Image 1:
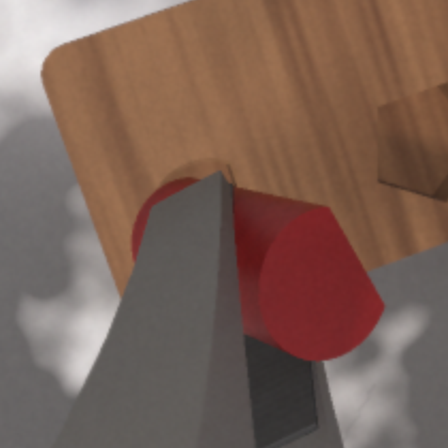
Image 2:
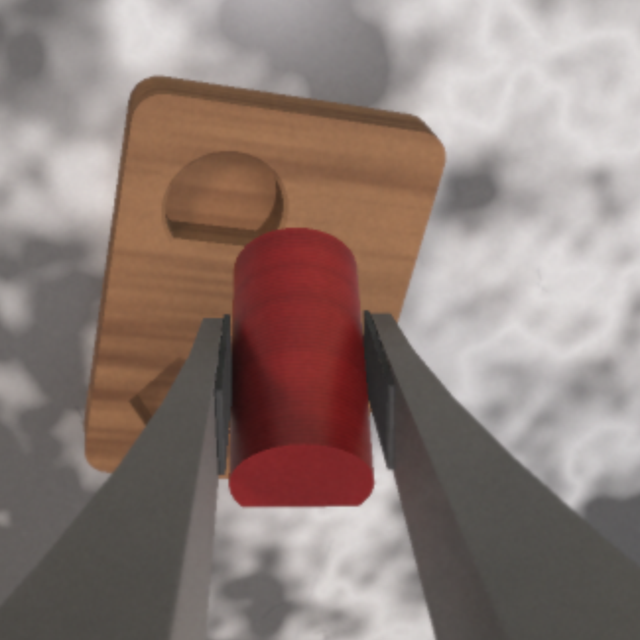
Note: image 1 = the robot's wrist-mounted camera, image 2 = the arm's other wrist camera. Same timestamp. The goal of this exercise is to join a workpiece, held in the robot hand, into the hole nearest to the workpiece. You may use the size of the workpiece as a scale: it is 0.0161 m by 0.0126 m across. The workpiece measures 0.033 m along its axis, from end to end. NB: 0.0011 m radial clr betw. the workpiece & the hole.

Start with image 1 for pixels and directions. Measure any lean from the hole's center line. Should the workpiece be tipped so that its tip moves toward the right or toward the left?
Its tip should move toward the right.

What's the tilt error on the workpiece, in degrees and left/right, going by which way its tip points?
21° left

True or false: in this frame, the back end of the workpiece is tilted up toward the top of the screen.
True

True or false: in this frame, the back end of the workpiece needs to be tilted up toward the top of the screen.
False

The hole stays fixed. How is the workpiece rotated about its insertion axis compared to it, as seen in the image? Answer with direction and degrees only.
counterclockwise 14 degrees

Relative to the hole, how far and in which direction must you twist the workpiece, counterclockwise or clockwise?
Twist it 14° clockwise.

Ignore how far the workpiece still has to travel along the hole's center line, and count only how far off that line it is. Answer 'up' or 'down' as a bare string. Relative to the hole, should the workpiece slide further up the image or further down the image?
down

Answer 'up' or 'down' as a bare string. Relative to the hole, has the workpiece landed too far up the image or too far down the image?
up

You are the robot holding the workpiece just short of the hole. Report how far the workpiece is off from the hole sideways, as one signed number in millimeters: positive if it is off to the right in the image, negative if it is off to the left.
-5.9 mm

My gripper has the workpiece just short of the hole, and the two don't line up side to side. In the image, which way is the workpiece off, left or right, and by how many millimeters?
Left, 5.9 mm
